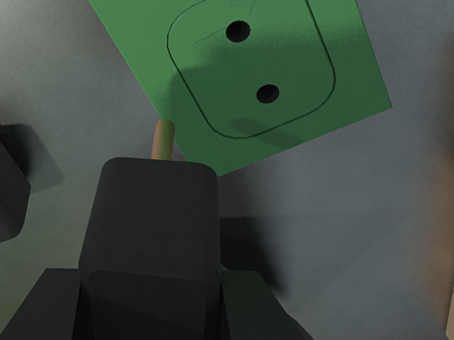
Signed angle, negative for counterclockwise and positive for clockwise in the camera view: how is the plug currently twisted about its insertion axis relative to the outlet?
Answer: 26°
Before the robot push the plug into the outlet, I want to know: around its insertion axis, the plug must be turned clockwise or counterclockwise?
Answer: Counterclockwise
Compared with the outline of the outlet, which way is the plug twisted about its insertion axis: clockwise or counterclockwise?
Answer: It's twisted clockwise.
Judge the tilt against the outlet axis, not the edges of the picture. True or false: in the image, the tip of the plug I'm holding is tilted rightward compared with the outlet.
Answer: True
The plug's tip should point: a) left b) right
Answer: a
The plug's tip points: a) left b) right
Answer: b
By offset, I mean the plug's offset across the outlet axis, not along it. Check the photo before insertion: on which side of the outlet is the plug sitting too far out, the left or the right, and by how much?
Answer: The left, 25.2 mm
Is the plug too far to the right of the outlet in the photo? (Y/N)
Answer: N
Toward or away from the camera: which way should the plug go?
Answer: Toward the camera
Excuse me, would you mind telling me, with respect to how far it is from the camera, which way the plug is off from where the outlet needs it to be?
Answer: Too far from the camera
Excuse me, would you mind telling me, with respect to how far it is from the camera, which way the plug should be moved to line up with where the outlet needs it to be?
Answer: Nearer the camera
